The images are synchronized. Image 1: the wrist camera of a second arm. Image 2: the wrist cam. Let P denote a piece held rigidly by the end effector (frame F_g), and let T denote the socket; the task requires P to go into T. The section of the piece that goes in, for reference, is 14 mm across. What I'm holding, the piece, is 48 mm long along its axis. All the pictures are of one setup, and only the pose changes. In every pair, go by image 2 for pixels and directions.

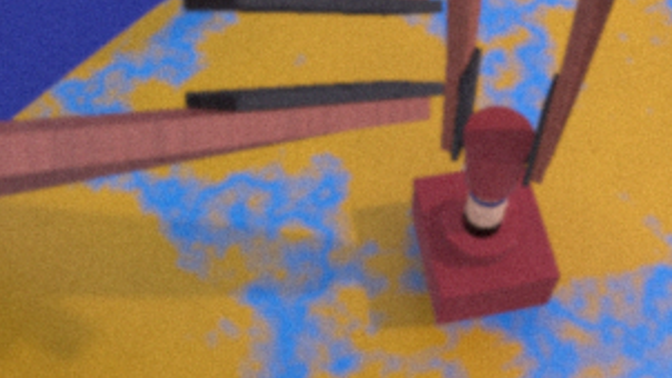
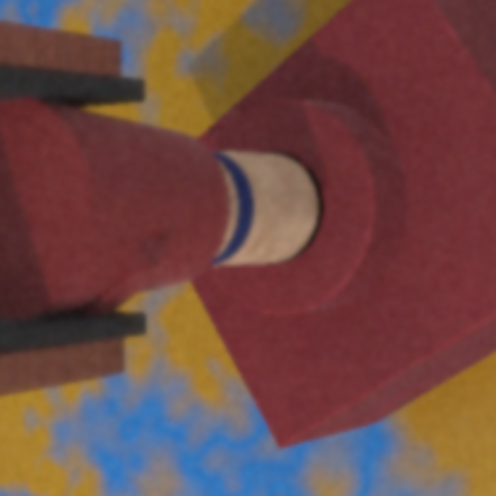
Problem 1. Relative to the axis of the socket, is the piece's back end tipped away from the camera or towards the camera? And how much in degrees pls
0 degrees
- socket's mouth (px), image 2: x=274, y=207

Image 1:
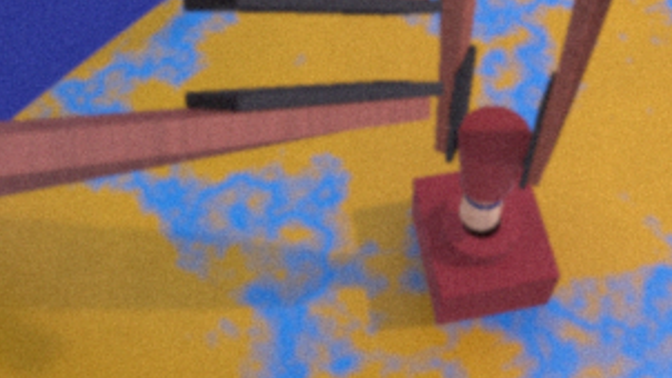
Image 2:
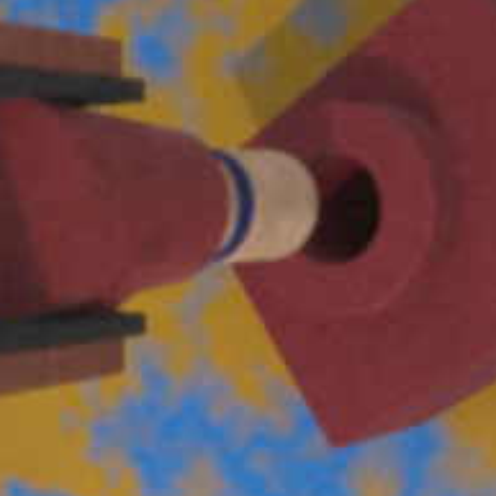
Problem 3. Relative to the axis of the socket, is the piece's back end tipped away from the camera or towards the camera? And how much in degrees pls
0 degrees
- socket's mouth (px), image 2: x=331, y=209

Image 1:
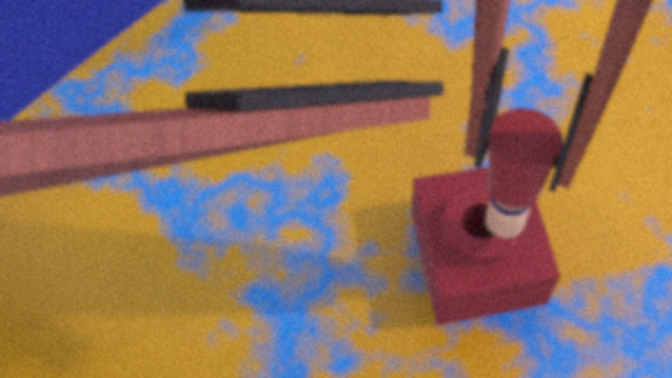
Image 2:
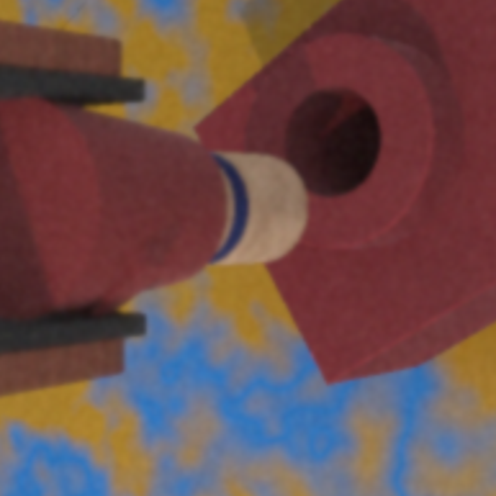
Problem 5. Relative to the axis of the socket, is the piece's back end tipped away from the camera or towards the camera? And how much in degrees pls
3 degrees towards
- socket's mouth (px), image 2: x=331, y=142
